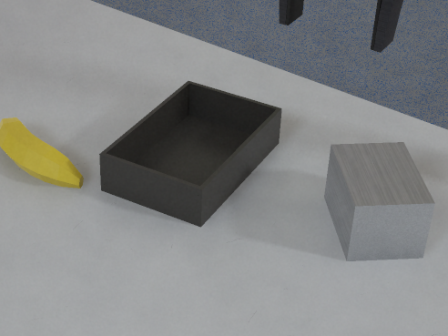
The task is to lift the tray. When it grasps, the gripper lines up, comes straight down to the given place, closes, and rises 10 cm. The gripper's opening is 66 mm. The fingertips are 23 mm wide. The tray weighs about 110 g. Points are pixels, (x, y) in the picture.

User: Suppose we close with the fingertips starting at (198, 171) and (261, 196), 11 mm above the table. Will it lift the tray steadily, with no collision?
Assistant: Yes
